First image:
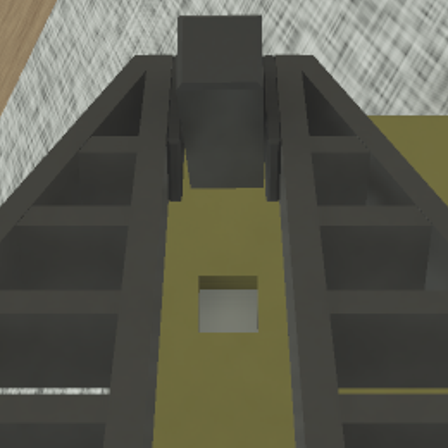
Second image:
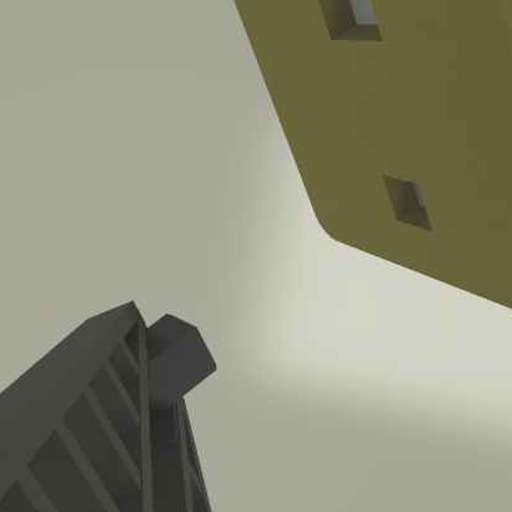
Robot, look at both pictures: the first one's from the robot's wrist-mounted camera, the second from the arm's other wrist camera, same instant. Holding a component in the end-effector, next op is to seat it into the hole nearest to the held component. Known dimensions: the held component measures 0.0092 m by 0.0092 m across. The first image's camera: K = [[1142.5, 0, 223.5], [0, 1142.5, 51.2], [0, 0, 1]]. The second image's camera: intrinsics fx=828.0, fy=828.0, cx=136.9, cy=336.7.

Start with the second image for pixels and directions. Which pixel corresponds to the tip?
[193, 339]
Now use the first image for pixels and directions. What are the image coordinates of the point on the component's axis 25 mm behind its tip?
[220, 64]
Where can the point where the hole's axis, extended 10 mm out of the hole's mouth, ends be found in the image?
[227, 277]
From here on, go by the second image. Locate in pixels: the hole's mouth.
[406, 202]
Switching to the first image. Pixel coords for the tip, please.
[226, 156]
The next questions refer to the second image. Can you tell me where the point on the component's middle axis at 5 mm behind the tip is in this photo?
[171, 356]
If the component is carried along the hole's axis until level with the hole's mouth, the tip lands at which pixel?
[404, 201]
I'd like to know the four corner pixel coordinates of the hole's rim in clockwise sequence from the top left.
[382, 174], [417, 183], [432, 231], [396, 220]
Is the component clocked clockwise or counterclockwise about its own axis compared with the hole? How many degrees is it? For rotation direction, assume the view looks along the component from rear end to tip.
0°
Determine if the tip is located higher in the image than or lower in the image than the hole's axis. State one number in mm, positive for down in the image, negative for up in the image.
0
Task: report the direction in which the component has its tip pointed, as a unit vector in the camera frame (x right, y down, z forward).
[0.77, -0.59, 0.24]
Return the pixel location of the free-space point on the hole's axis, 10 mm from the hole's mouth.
[362, 232]
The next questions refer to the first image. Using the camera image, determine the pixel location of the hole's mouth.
[228, 303]
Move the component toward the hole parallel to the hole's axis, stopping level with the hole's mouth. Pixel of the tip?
[229, 299]
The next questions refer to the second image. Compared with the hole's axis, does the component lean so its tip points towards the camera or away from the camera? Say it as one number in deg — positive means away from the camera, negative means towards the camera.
5
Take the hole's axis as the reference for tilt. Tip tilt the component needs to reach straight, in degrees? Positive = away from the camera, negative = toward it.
-5°
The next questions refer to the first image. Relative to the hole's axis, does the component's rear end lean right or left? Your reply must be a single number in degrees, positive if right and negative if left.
-1
